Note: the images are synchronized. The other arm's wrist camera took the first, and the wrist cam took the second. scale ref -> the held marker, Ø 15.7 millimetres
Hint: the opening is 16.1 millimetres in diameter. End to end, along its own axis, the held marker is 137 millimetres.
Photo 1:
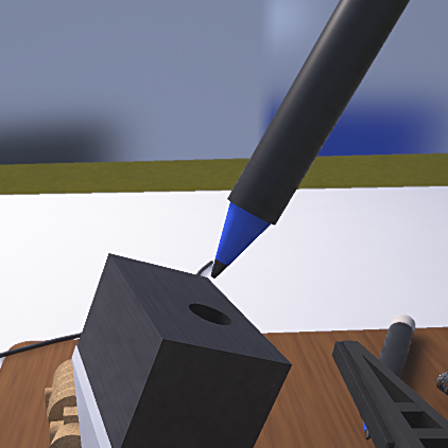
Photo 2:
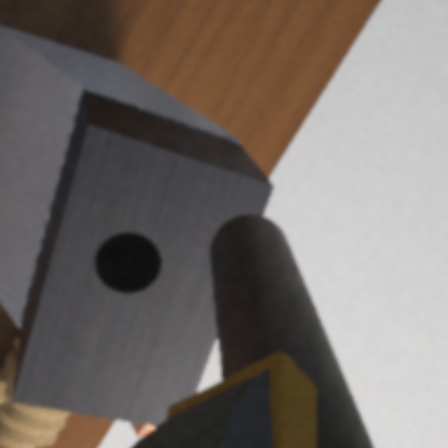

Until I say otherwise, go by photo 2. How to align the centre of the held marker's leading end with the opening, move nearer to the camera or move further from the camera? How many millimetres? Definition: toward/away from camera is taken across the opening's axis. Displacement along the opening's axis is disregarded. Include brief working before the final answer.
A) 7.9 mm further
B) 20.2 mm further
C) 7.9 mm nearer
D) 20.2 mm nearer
Photo 2: leading end at (242, 222), opening at (128, 263)
Photo 1: leading end at (212, 277), opening at (210, 314)
Let g be the gap along the axis, d the offset away from photo 2's camera, and s the offset to the right in photo 2
s ≈ 28.1 mm
In photo 2 it looks -4.6 mm out along the axis: 0.38 g + 0.91 d - 0.18 s = -4.6
In photo 1 it looks 10.4 mm out along the axis: 0.95 g + 0.11 d - 0.28 s = 10.4
Solving: g = 20.1 mm, d = -7.9 mm
Answer: A
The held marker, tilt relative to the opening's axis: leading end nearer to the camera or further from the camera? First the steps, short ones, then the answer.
If it were straight, the held marker would be seen about 23° from end-on
It's seen about 16° from end-on
Its back end leans 23 - 16 = 7° nearer to the camera, so its leading end points further from the camera
Answer: Further
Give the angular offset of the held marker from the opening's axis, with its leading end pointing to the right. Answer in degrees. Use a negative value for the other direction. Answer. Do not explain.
+6
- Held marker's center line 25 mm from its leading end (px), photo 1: (256, 202)
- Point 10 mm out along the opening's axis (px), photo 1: (220, 288)
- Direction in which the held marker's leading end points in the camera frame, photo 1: [-0.46, 0.85, 0.25]
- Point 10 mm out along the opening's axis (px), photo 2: (131, 279)
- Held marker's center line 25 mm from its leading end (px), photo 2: (251, 258)
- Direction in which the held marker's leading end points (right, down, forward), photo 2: [-0.15, -0.41, 0.90]
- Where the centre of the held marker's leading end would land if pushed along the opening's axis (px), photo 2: (225, 195)
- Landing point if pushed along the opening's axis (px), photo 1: (189, 336)
